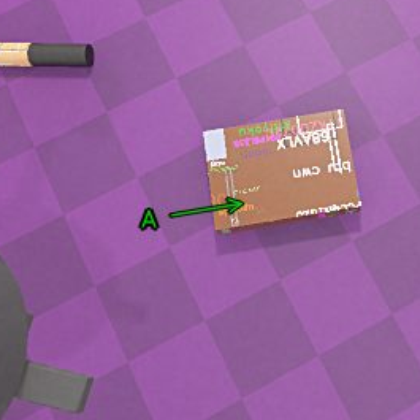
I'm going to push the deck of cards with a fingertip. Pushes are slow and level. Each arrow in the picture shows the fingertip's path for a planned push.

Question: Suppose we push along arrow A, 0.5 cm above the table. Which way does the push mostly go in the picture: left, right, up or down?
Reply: right

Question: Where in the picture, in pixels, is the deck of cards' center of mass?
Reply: (282, 171)

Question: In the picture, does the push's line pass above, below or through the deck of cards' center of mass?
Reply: Below it

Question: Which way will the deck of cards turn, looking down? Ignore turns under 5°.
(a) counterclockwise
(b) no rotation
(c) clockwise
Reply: a
